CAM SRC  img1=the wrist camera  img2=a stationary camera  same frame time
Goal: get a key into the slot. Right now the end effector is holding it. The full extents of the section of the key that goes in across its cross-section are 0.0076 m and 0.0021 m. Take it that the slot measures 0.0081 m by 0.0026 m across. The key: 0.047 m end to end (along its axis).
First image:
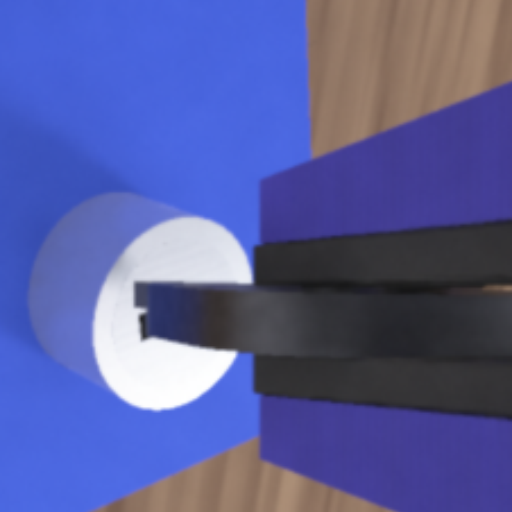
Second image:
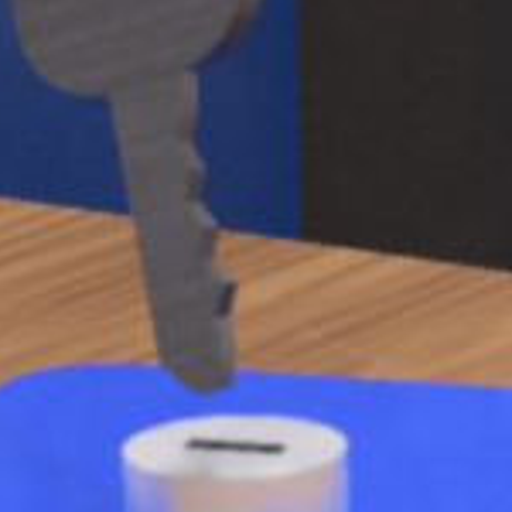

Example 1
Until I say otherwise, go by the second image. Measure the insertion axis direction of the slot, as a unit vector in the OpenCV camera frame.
[-0.01, 0.98, 0.22]
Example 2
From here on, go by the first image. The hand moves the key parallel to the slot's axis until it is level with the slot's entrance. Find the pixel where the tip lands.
(144, 283)
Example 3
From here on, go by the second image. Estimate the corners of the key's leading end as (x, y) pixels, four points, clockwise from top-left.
(193, 394), (216, 387), (231, 387), (208, 393)
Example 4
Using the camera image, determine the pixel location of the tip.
(212, 390)
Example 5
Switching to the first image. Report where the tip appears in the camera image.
(167, 293)
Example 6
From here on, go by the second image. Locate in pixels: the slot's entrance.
(235, 447)
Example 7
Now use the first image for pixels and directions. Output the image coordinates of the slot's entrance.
(176, 314)
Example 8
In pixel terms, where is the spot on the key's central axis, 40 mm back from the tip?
(386, 318)
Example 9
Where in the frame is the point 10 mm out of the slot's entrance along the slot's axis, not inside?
(250, 347)
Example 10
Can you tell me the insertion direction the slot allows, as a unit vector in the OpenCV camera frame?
[-0.62, -0.27, 0.73]
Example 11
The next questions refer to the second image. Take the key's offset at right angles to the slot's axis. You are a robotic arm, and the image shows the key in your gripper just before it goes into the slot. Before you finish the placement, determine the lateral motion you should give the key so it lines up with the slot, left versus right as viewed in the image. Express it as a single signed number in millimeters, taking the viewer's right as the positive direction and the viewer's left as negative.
+2 mm
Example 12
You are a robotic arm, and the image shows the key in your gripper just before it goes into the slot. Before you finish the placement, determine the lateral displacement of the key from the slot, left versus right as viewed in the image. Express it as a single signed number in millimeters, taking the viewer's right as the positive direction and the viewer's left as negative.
-2 mm
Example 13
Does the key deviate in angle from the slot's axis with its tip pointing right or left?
Right
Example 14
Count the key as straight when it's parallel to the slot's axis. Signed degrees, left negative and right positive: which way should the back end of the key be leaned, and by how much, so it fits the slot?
+9°
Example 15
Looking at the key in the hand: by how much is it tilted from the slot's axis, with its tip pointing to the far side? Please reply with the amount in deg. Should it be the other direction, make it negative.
-23
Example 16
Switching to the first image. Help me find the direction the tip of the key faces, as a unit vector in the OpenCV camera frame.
[-0.33, -0.05, 0.94]
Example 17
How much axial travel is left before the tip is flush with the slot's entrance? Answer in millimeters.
3 mm
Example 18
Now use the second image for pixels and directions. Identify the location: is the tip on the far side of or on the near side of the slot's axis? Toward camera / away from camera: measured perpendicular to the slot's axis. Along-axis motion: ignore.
Far side
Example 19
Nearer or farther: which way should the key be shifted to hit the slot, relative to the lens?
Nearer
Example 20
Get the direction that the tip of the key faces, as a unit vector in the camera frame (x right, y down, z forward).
[0.20, 0.97, -0.15]
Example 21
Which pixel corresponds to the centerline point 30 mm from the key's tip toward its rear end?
(142, 22)
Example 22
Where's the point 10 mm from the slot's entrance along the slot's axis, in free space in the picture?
(232, 323)
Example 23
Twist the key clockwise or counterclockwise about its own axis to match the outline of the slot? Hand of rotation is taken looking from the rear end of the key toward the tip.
Counterclockwise
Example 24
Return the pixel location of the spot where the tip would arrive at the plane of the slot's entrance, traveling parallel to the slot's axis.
(213, 431)
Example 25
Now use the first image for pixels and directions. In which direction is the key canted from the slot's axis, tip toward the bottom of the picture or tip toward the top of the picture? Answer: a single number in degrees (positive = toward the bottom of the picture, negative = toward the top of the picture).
+5
